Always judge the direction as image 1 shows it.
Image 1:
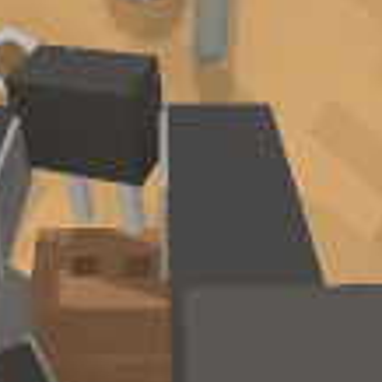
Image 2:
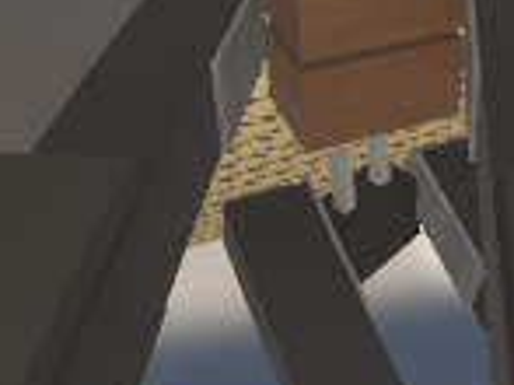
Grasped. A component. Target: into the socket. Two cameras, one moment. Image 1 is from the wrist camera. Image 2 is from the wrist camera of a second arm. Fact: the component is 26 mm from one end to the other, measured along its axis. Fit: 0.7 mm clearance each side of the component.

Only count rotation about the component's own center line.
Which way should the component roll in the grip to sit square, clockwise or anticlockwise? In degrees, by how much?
anticlockwise, 22°

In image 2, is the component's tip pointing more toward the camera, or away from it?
toward
